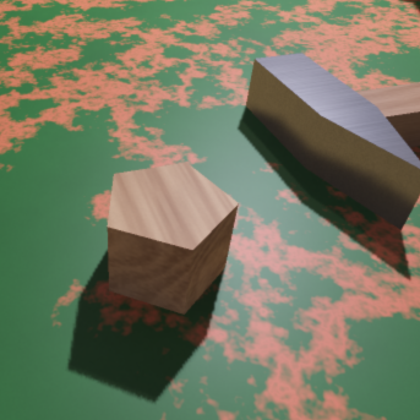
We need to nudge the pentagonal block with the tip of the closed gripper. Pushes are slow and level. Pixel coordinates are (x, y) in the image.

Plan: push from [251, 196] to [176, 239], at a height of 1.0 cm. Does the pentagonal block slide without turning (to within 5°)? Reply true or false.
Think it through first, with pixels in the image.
In the image, it goes mostly left.
The center of mass is at [164, 234]. Projected to the push's height, it's at [163, 245].
The push's line passes through the center of mass.
Pushing left, through the center of mass, slides it with almost no turn.
Answer: true
